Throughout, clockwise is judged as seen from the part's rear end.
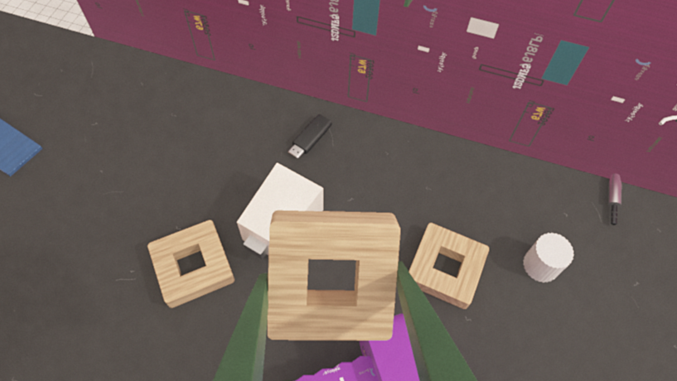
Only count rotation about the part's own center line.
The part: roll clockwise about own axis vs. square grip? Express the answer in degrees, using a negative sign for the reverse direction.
+7
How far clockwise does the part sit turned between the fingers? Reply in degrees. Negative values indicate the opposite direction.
+7
